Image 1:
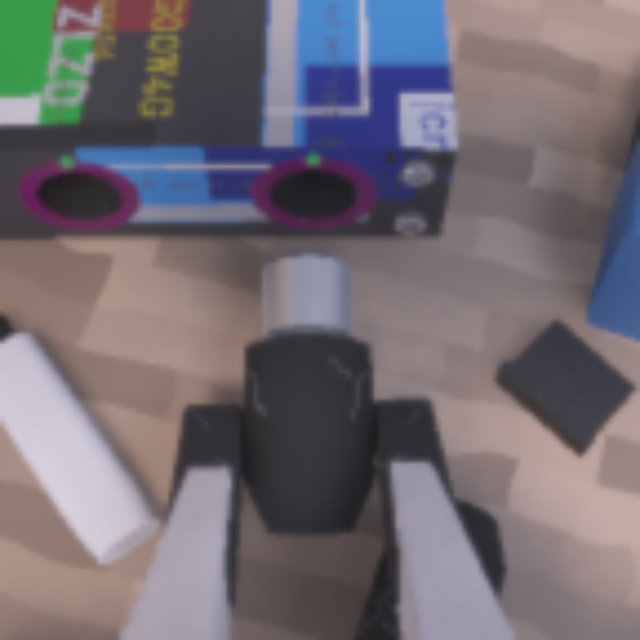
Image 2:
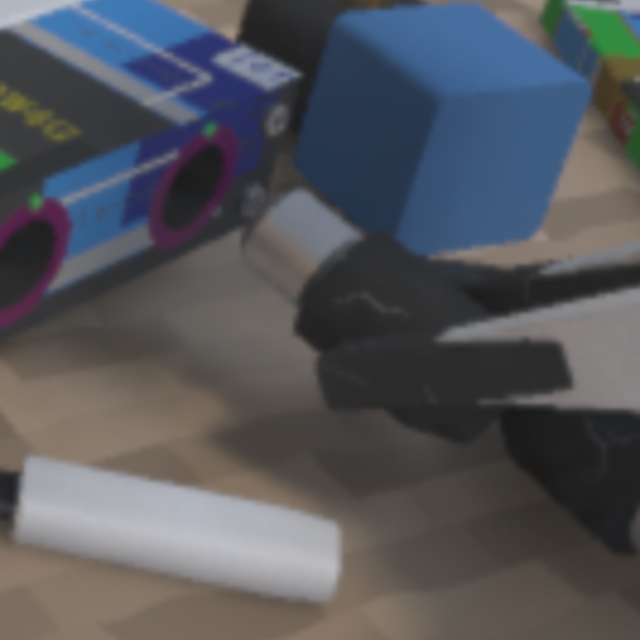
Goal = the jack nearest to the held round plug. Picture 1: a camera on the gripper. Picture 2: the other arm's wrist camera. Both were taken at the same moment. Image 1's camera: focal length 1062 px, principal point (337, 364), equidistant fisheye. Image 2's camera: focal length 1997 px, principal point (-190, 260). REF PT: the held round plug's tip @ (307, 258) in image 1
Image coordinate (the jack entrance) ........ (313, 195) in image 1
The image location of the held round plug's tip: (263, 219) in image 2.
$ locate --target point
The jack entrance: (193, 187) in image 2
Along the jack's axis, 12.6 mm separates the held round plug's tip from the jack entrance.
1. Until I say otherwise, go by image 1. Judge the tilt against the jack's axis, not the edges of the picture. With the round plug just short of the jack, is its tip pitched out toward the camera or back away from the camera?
Out toward the camera
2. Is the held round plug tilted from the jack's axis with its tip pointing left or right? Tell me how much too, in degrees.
Left, 0.8°
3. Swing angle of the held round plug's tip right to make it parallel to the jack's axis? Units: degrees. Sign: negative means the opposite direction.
+0.8
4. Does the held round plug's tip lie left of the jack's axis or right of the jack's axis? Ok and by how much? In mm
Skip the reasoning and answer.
Left, 0.9 mm
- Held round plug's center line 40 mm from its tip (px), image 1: (309, 531)
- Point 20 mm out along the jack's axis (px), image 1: (313, 308)
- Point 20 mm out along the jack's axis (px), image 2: (307, 253)
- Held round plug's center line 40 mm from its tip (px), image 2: (493, 409)
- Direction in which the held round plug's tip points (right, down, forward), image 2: [-0.64, -0.62, 0.45]
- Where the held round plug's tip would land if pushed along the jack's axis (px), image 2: (192, 178)
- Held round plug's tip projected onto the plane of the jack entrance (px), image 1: (308, 188)
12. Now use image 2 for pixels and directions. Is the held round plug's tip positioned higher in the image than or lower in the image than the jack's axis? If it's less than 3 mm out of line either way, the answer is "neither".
neither
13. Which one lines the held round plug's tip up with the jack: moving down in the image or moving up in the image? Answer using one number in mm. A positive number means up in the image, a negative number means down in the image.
-1.1
